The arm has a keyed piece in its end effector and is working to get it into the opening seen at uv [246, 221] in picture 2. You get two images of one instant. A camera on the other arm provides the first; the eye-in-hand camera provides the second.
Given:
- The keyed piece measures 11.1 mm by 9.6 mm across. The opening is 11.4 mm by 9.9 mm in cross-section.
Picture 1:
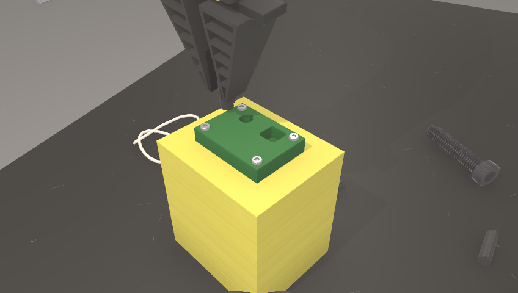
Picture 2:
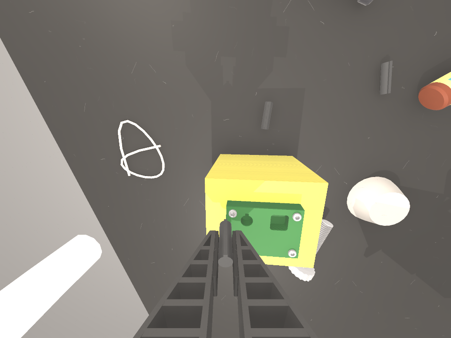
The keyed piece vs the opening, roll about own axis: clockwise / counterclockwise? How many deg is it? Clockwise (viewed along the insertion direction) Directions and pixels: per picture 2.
0°
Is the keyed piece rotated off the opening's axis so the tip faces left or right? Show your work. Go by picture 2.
Tip at x=225, y=225
30 mm back along its center line: x=225, y=257
If it were straight, that would be at x=221, y=251
The difference has a component of 4.6 px right
At about 1.54 px/mm, that's 4.6 / 1.54 = 3.0 mm
Its back end leans asin(3.0 / 30) = 6° that way, so its tip points left
Answer: Left
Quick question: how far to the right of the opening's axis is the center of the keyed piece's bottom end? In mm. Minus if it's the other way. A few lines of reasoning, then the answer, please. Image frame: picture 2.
Tip at x=225, y=225, opening at x=246, y=221
Gap along the axis ≈ 3.8 mm
Pushed straight in, it lands at x=225, y=222
Its miss has a component of 20.7 px left
Scale that way ≈ 1.22 px/mm
Offset = 20.7 / 1.22 = 17.0 mm
Answer: -17.0
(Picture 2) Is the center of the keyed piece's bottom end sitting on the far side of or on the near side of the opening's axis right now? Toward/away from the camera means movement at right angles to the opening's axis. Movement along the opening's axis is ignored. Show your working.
Picture 2: tip at x=225, y=225, opening at x=246, y=221
Picture 1: tip at x=227, y=106, opening at x=246, y=118
Let g be the gap along the axis, d the offset away from picture 2's camera, and s the offset to the right in picture 2
s ≈ -17.0 mm
In picture 2 it looks 3.2 mm out along the axis: 0.53 g + 0.84 d + 0.09 s = 3.2
In picture 1 it looks 9.2 mm out along the axis: 0.82 g - 0.37 d - 0.43 s = 9.2
Solving: g = 3.8 mm, d = 3.3 mm
Answer: Far side
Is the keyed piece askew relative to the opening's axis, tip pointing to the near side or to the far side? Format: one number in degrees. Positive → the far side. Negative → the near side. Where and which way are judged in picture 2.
-8
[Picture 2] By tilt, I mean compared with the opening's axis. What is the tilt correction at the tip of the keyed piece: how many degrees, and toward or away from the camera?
8° away from the camera
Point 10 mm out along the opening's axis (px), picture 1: x=245, y=106
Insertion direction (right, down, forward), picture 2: [0.10, -0.27, 0.96]
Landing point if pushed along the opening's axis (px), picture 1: x=227, y=110
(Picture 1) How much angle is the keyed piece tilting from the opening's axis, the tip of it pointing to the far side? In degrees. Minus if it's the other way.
9
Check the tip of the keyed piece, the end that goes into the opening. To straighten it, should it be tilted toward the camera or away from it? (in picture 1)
Toward the camera
